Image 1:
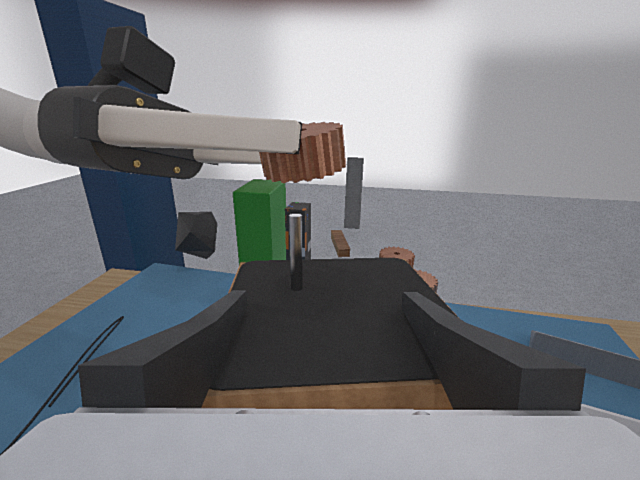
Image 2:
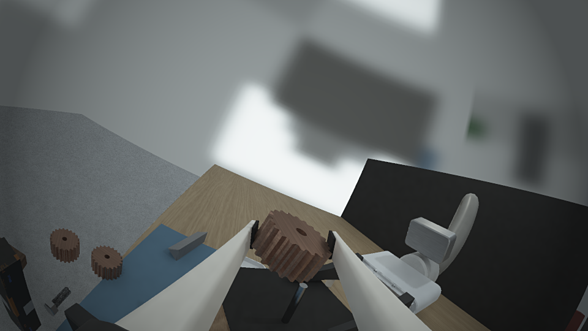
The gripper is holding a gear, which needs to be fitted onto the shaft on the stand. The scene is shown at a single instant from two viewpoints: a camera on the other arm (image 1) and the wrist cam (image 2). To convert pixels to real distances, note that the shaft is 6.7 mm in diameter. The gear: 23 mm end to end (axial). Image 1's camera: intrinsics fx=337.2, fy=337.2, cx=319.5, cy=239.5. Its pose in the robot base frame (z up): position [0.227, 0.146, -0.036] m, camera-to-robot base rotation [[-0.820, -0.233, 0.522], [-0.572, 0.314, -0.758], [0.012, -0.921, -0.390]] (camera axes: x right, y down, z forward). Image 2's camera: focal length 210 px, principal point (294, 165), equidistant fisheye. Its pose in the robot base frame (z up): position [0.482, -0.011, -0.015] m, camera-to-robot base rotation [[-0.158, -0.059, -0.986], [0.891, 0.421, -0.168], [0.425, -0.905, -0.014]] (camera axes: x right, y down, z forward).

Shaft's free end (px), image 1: (295, 215)
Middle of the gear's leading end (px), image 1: (305, 169)
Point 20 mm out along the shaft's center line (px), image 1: (294, 178)
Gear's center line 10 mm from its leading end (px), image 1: (302, 152)
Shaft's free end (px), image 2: (303, 285)
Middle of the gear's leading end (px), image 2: (283, 256)
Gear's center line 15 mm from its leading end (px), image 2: (295, 240)
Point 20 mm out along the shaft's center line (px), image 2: (313, 264)
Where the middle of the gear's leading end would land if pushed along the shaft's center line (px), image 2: (273, 280)
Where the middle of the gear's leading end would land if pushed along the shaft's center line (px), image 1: (305, 206)
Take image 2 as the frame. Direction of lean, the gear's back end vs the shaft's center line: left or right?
Right
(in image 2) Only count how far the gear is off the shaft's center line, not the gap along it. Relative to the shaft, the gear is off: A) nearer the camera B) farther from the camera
A
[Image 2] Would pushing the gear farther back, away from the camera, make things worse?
No
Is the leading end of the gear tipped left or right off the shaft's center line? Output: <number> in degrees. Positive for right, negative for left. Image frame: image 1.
8
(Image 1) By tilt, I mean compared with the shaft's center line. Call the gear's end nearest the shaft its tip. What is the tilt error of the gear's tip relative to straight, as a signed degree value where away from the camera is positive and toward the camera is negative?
+10°
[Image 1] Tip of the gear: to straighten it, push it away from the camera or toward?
Toward
